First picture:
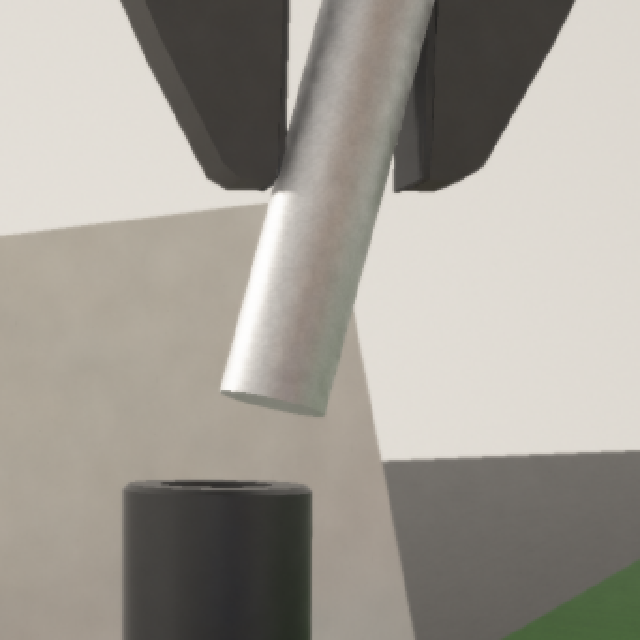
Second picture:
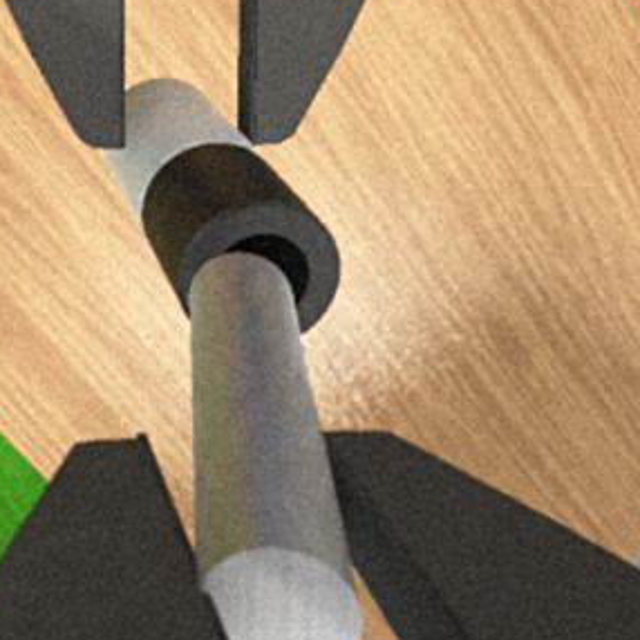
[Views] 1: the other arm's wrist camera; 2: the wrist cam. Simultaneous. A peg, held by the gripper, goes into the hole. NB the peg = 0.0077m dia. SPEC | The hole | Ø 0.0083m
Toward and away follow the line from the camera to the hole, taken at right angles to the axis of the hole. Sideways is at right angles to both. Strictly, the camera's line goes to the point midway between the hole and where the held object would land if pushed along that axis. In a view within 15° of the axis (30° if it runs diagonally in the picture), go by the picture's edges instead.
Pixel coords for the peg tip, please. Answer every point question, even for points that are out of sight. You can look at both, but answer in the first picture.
[271, 403]
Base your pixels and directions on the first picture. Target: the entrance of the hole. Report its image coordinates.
[214, 484]
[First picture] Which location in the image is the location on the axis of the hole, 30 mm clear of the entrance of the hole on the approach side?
[217, 83]
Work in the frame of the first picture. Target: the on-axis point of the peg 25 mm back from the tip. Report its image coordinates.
[358, 72]
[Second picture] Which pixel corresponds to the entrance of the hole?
[260, 279]
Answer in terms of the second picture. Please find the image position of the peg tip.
[240, 298]
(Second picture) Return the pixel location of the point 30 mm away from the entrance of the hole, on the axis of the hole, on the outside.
[438, 533]
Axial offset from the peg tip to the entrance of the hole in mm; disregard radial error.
6.1 mm
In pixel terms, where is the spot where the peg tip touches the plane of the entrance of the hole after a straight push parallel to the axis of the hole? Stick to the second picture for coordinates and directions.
[217, 262]
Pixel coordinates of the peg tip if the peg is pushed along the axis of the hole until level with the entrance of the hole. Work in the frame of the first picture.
[270, 485]
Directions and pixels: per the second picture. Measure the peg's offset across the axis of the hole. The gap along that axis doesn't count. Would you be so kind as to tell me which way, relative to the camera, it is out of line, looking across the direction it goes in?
Toward the camera
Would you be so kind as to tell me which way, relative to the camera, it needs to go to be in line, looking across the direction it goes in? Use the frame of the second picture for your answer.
Away from the camera
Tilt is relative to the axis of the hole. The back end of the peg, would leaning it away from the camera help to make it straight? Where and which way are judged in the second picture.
Yes
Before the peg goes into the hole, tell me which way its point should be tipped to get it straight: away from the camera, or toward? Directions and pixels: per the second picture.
Toward
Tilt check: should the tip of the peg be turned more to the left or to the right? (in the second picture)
left
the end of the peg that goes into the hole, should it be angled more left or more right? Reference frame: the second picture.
left
